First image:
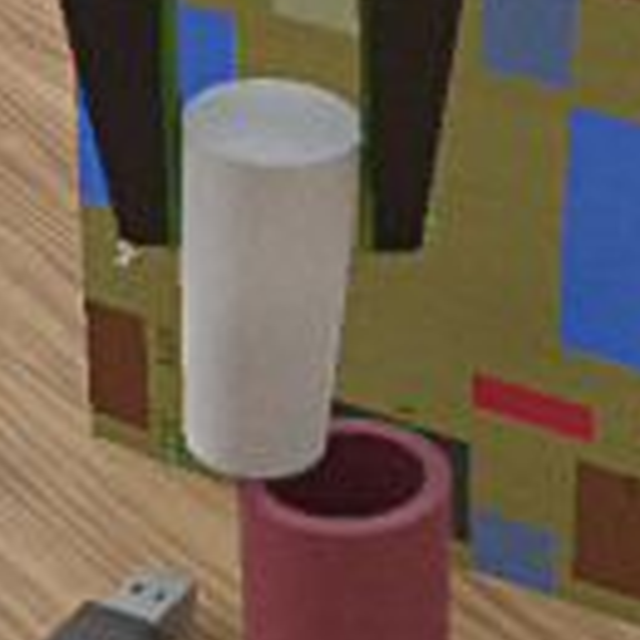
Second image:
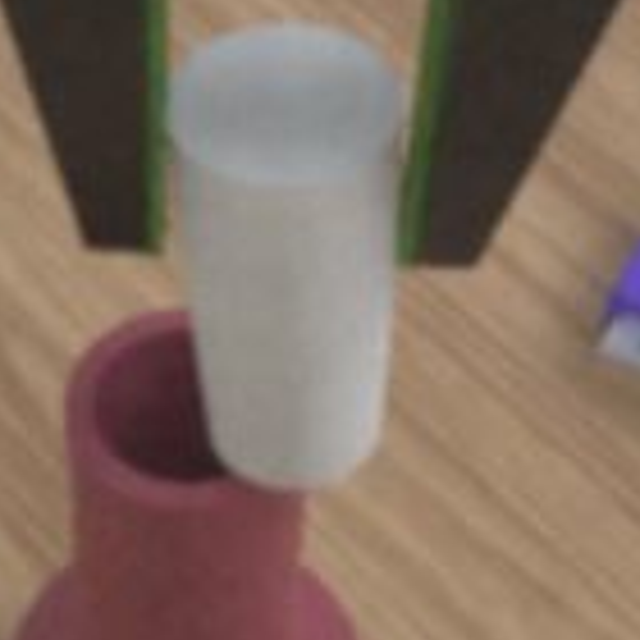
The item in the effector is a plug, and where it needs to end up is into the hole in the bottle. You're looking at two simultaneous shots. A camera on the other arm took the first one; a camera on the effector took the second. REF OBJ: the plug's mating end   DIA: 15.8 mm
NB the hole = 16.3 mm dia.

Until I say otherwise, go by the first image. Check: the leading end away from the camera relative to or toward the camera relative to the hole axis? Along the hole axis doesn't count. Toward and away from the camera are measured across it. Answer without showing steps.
Away
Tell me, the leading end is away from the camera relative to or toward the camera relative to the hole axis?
Away
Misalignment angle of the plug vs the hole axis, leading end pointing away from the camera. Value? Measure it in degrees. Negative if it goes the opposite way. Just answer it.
3
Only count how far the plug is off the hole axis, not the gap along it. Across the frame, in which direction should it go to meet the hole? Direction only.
right
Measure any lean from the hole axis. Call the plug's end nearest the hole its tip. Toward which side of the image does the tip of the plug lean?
Left
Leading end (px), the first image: (255, 437)
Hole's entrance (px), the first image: (343, 473)
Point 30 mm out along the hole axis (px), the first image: (341, 200)
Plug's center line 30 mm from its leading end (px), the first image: (269, 171)
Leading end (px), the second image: (295, 422)
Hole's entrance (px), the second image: (188, 403)
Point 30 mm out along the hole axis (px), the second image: (190, 154)
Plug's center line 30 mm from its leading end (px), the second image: (285, 155)
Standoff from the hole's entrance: 2.0 mm
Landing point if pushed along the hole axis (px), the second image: (294, 436)
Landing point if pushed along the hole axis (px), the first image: (256, 454)
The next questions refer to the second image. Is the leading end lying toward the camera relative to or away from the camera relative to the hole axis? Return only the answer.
Toward
